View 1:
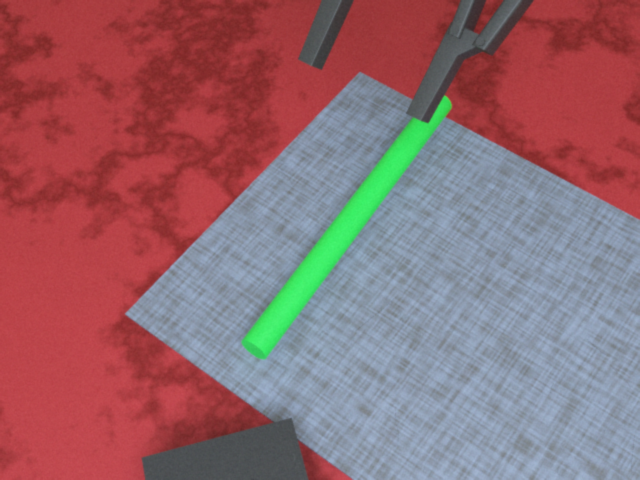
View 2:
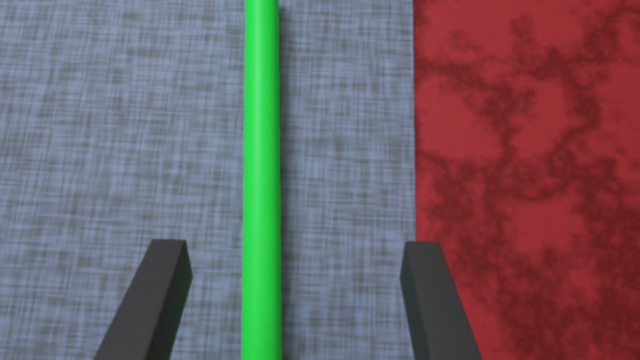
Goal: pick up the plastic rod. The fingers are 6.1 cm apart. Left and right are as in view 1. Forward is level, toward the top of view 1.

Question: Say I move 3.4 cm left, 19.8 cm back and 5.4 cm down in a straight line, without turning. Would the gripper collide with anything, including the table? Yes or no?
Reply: Yes
